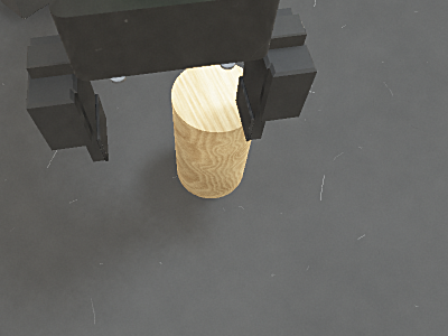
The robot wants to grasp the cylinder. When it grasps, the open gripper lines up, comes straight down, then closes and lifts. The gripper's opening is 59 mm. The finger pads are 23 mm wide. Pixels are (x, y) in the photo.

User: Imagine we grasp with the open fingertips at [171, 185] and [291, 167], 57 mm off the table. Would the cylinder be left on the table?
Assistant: Yes.
